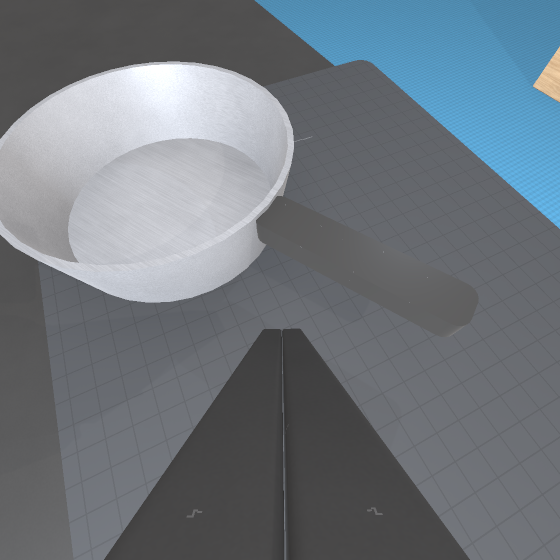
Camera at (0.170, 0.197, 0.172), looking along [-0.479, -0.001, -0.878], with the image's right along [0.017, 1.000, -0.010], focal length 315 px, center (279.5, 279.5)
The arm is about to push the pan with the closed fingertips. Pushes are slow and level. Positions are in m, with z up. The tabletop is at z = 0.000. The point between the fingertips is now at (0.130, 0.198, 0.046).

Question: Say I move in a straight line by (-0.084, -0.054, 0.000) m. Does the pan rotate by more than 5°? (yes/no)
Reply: no

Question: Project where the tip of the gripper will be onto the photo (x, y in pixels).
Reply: (178, 190)

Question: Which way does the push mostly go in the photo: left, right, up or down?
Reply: up

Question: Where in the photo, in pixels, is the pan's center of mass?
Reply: (172, 192)

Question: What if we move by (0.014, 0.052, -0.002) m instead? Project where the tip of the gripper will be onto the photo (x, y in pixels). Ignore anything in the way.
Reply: (414, 373)
